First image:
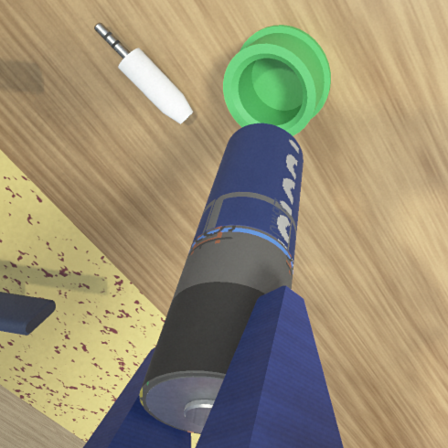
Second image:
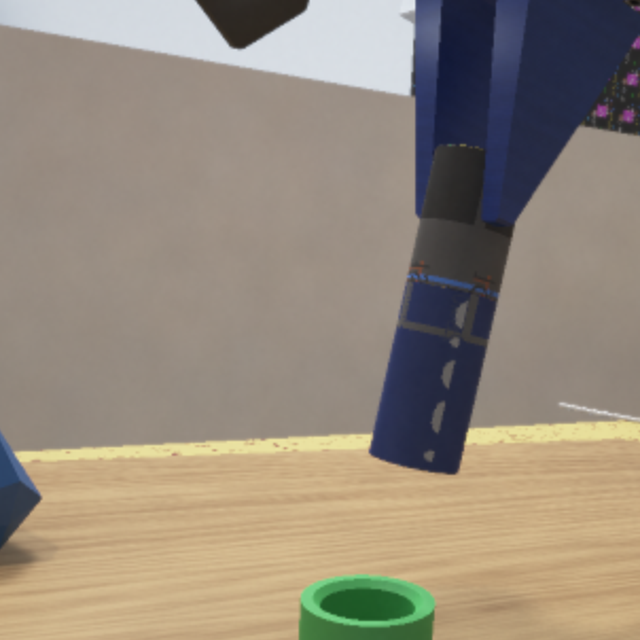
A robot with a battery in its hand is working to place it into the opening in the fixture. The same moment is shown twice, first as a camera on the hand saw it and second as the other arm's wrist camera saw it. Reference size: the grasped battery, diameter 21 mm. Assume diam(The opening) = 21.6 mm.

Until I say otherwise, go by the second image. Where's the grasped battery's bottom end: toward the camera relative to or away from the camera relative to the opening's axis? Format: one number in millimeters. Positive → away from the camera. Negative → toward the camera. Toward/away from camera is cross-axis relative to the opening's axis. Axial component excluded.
5
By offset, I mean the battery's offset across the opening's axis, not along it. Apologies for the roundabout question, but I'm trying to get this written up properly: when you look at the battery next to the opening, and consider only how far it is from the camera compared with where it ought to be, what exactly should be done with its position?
Move it closer to the camera
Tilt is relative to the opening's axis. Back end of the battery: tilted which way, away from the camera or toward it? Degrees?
Away from the camera, 7°
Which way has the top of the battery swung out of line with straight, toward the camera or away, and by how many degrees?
Away from the camera, 7°
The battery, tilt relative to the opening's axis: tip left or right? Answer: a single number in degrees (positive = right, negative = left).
-9
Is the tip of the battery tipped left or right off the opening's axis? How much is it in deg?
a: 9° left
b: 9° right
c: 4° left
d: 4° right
a
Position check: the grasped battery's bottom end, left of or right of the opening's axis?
right
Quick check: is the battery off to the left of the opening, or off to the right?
It's off to the right.
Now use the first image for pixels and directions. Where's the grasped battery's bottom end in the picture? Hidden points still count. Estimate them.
(264, 157)
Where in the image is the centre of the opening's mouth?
(269, 94)
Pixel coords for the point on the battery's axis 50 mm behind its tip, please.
(233, 304)
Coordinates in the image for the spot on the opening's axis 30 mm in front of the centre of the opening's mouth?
(240, 128)
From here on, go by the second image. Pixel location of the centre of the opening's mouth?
(368, 598)
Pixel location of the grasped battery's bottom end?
(413, 463)
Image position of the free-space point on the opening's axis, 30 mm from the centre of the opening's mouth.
(376, 470)
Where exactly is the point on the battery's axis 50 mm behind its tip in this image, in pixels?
(462, 247)
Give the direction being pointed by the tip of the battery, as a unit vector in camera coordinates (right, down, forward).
[-0.22, 0.97, 0.06]
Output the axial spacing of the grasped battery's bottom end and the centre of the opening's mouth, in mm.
31 mm
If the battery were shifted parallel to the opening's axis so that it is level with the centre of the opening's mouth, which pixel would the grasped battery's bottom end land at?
(404, 591)
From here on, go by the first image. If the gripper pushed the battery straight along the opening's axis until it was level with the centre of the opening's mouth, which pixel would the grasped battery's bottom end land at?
(288, 119)
